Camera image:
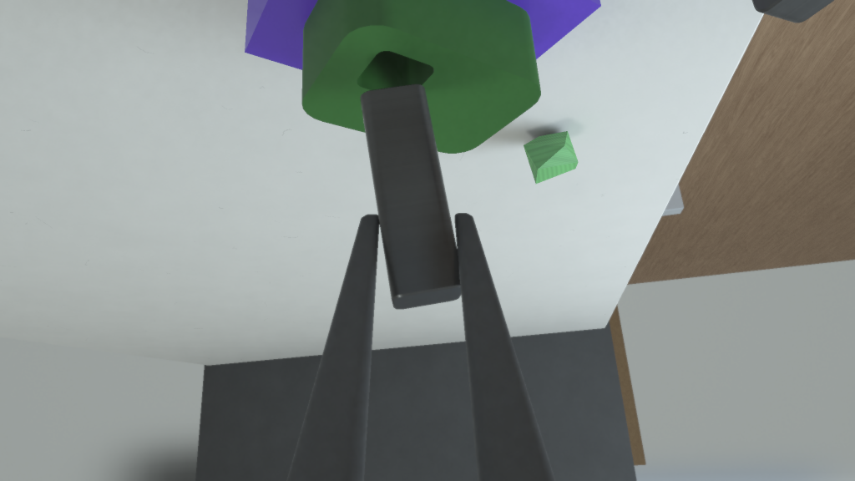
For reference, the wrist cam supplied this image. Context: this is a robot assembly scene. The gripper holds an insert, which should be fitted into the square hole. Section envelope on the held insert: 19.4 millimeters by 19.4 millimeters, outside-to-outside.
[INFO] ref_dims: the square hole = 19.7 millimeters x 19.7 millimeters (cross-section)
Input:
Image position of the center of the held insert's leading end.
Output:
(393, 104)
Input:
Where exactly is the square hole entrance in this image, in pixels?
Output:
(394, 76)
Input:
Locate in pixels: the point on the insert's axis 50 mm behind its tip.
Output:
(421, 259)
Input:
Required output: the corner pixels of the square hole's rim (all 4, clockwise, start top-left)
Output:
(381, 47), (438, 68), (406, 101), (352, 84)
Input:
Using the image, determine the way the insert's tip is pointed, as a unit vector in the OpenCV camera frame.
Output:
[-0.17, -0.94, 0.29]
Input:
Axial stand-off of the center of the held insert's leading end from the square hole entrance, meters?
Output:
0.010 m
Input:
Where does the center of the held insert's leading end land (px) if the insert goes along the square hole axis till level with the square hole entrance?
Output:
(392, 75)
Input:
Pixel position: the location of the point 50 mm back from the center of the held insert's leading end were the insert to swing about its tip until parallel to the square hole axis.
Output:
(400, 260)
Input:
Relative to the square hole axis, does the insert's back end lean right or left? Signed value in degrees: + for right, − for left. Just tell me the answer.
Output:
7
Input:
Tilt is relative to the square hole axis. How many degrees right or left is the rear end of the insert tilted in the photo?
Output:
7° right.
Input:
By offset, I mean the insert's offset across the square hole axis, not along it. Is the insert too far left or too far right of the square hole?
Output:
left
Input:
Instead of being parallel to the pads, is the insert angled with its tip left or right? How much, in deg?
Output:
Left, 9 degrees
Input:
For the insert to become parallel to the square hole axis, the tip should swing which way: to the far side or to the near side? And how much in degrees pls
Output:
Far side, 2 degrees
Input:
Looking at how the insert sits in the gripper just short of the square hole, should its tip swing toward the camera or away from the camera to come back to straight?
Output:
Its tip should swing 2° away from the camera.
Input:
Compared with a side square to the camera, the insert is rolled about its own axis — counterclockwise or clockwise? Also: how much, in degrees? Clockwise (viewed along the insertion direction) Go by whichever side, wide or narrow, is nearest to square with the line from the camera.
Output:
Clockwise, 3 degrees
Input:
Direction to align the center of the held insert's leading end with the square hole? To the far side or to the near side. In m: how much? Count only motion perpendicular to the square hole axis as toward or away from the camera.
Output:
0.000 m
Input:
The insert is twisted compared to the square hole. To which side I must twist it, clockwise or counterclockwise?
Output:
Clockwise
